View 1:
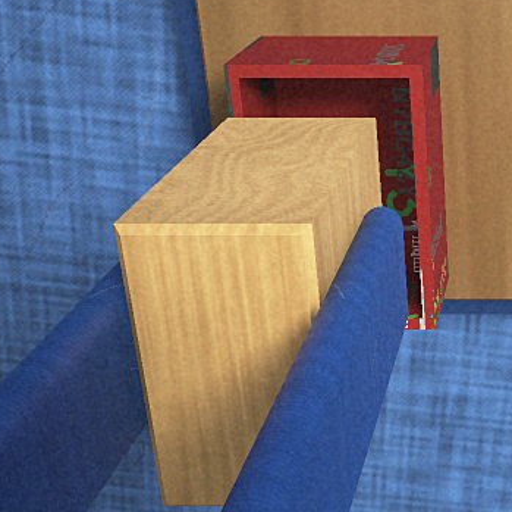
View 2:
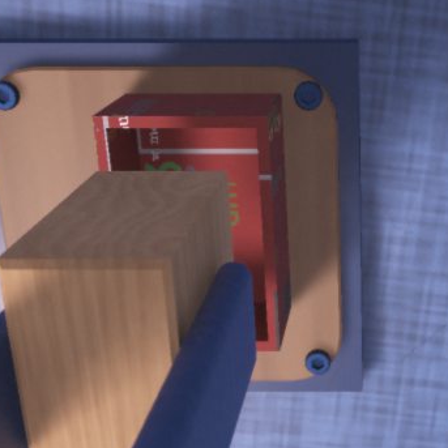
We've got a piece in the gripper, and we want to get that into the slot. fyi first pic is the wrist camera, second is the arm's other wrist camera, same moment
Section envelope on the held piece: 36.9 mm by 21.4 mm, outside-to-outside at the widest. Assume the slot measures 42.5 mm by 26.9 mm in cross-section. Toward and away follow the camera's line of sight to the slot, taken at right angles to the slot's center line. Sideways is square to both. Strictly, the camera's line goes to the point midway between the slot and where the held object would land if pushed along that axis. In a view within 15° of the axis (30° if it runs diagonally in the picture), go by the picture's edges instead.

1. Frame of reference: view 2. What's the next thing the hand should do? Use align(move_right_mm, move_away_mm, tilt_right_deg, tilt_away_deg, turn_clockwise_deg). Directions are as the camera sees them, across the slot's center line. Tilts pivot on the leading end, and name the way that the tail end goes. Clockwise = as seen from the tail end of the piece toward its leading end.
align(-0.5, -0.7, 0, 0, 0)
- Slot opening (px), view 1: (335, 203)
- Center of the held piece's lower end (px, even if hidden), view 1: (314, 233)
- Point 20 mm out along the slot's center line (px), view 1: (306, 252)
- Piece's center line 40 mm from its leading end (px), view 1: (236, 368)
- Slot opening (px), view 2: (190, 239)
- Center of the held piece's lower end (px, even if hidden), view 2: (173, 273)
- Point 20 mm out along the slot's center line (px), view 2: (165, 280)
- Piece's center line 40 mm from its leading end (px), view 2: (103, 387)
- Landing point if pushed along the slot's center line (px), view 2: (191, 243)
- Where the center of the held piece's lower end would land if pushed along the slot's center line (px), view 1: (334, 199)
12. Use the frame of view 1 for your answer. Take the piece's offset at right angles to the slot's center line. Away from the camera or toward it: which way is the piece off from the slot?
toward
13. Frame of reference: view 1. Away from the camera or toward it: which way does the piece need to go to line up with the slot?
away
